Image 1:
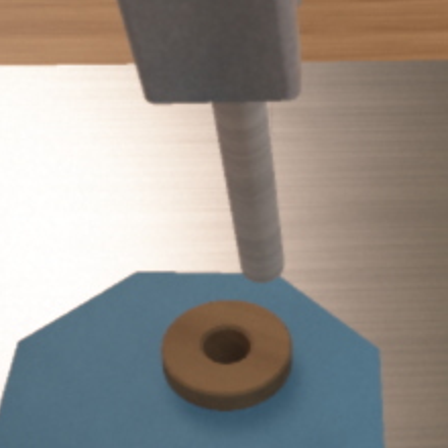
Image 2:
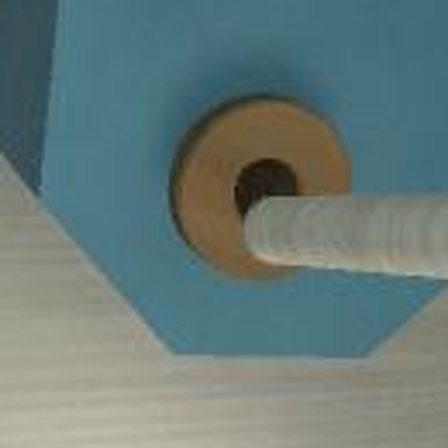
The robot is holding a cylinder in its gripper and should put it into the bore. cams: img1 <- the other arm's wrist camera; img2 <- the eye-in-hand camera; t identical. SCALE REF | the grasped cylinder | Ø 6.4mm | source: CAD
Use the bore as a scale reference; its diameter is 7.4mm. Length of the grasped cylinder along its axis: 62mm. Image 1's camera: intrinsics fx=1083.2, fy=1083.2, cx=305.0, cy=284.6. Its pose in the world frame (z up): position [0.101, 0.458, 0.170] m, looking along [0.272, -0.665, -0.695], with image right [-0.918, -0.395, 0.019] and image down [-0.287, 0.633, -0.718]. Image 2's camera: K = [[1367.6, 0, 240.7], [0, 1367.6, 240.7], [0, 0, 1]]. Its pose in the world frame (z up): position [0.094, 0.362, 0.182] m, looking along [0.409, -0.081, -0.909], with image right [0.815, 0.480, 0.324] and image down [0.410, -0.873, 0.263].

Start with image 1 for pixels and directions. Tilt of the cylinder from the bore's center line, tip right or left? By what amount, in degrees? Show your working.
Tip at x=262, y=264
30 mm back along its center line: x=243, y=129
If it were straight, that would be at x=260, y=89
The difference has a component of 19.0 px left
At about 8.13 px/mm, that's 19.0 / 8.13 = 2.3 mm
Its tail end leans asin(2.3 / 30) = 4° that way, so its tip points right
=> Right, 4°
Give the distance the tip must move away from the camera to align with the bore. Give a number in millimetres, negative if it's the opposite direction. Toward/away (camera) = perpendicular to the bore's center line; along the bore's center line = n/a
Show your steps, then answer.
Image 1: tip at x=262, y=264, bore at x=226, y=344
Image 2: tip at x=274, y=229, bore at x=268, y=192
Let g be the gap along the axis, d the offset away from image 1's camera, and s the offset to the right in image 1
s ≈ 5.7 mm
In image 1 it looks 11.2 mm out along the axis: 0.68 g + 0.73 d - 0.02 s = 11.2
In image 2 it looks 2.6 mm across the axis (down is positive): 0.84 d + 0.54 s = 2.6
Solving: g = 17.2 mm, d = -0.6 mm
=> 0.6
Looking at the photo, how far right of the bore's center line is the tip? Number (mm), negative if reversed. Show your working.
Tip at x=262, y=264, bore at x=226, y=344
Gap along the axis ≈ 17.2 mm
Pushed straight in, it lands at x=263, y=345
Its miss has a component of 36.6 px right
Scale that way ≈ 6.44 px/mm
Offset = 36.6 / 6.44 = 5.7 mm
=> 5.7
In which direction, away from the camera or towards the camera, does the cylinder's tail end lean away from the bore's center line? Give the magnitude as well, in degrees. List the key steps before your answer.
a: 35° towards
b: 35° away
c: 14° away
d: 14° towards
If it were straight, the cylinder would be seen about 47° from end-on
It's seen about 33° from end-on
Its tail end leans 47 - 33 = 14° towards the camera, so its tip points away from the camera
=> d
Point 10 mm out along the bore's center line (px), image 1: x=224, y=298
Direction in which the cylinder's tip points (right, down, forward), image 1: [0.04, 0.53, 0.85]
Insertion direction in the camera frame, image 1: [-0.02, 0.72, 0.70]
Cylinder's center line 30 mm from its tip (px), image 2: x=442, y=235
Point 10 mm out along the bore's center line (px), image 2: x=301, y=214
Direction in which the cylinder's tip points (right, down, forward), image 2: [-0.40, -0.02, 0.92]
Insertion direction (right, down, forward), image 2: [-0.32, -0.26, 0.91]
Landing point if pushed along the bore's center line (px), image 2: x=218, y=188
